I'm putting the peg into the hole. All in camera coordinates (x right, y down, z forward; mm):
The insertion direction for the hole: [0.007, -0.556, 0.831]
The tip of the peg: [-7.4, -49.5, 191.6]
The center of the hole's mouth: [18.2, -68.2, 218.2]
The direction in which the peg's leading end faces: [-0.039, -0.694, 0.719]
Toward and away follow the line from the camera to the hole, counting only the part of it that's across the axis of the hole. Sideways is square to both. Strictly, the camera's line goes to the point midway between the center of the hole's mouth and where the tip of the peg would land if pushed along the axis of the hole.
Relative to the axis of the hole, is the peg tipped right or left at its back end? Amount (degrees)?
right, 2°

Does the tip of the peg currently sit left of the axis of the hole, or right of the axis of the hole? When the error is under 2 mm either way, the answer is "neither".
left

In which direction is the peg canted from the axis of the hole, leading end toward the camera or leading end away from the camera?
toward
